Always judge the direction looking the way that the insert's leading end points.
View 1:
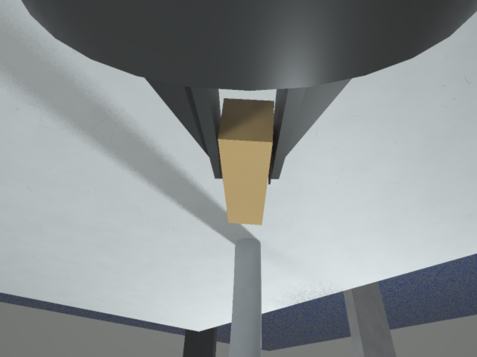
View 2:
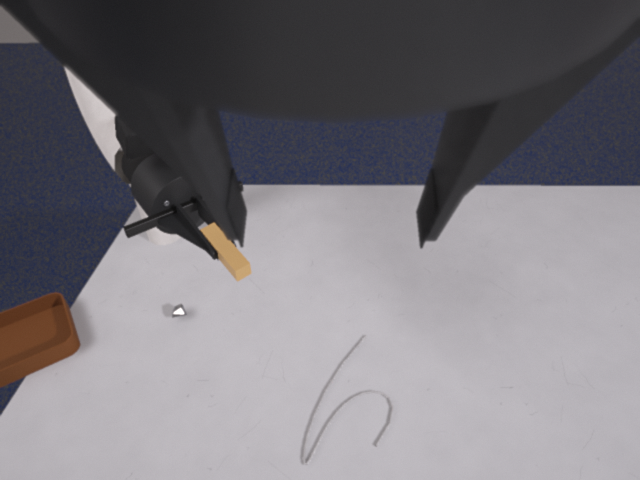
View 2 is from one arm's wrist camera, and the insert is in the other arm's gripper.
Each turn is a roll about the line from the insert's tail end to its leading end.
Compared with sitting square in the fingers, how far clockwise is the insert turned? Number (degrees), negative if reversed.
4
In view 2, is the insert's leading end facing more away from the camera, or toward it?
Toward
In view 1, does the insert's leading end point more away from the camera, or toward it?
Away
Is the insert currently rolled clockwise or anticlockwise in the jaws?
Clockwise
